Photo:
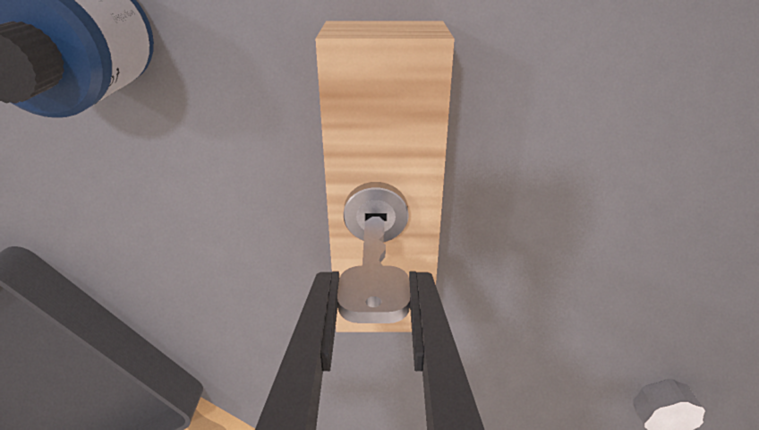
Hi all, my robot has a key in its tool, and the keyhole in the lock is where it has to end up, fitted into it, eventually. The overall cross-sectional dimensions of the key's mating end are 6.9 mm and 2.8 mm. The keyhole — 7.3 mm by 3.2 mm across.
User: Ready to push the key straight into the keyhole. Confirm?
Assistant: Yes. It's lined up and straight, so slide it straight in.
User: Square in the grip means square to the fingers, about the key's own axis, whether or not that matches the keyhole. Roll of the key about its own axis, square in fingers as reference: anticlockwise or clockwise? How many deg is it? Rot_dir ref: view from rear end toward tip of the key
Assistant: 0°
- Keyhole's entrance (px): (375, 217)
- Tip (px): (375, 220)
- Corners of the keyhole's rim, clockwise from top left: (364, 212), (387, 212), (386, 221), (364, 221)
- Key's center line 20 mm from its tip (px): (374, 256)
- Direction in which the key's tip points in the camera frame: [0.00, -0.52, 0.85]
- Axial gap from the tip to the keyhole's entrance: 2.0 mm
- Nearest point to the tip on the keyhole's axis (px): (375, 220)
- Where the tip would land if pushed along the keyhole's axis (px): (375, 217)
